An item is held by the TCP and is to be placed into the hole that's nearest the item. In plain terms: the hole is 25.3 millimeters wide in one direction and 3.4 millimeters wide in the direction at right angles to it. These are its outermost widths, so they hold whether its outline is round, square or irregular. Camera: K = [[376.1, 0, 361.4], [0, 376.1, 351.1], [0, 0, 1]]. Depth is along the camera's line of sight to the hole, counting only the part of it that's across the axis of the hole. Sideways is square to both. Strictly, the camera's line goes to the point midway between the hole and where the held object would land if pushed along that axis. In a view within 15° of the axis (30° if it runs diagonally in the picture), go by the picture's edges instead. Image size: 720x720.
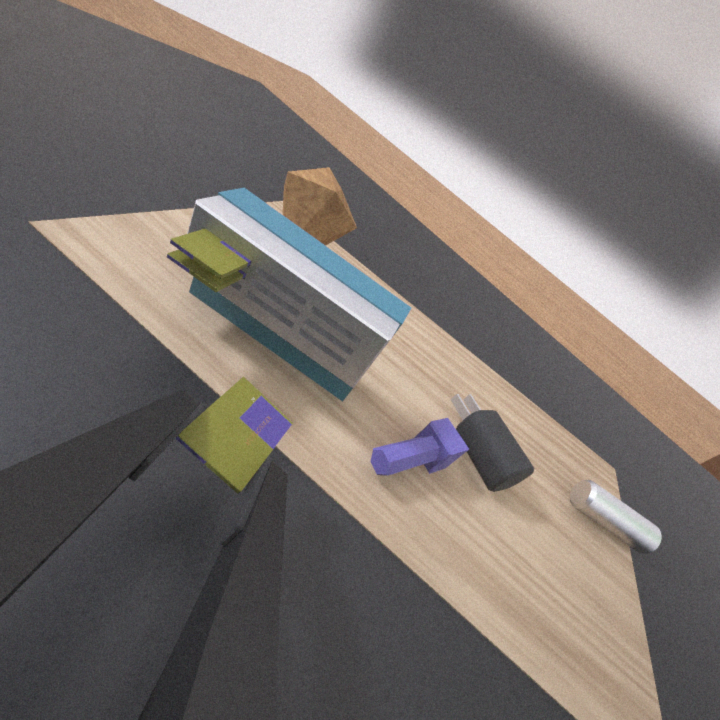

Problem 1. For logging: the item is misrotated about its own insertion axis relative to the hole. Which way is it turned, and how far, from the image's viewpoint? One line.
clockwise 12 degrees
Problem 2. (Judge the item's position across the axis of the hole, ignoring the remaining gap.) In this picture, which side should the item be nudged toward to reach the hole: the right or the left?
It should be nudged toward the right.
